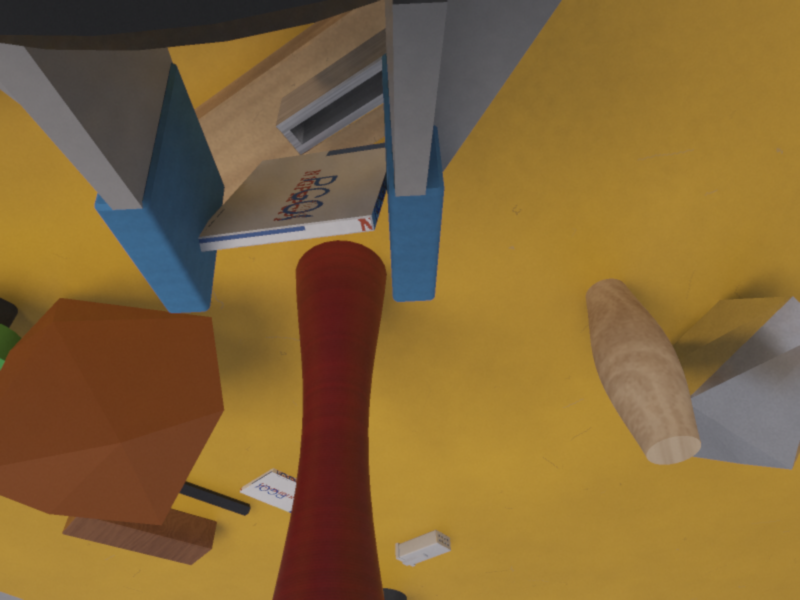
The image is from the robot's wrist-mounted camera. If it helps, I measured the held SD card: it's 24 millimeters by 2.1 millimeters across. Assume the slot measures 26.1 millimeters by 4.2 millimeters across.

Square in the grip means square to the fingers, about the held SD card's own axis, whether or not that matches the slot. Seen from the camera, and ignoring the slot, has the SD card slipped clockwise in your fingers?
No

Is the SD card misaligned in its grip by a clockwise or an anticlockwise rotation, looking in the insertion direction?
Anticlockwise

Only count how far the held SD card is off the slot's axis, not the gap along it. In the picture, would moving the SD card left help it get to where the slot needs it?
No

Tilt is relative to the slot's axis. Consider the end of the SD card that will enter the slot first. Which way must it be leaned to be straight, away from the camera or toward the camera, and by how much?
Toward the camera, 11°

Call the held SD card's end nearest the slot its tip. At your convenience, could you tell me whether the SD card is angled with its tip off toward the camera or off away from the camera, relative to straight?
Away

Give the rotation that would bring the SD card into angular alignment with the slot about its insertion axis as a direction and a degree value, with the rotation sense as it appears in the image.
anticlockwise 22 deg

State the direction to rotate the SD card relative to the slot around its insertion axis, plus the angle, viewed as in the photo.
counterclockwise, 22°

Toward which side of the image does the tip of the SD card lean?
Right

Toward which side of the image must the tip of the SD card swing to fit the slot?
Left

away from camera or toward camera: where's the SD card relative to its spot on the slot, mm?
toward camera, 2.4 mm
